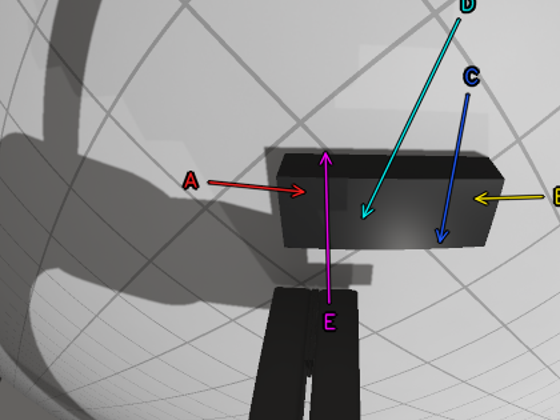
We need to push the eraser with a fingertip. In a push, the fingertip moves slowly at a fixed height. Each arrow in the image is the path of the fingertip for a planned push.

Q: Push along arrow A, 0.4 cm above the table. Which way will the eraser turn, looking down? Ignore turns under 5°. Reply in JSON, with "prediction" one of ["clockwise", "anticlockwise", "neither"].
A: {"prediction": "neither"}
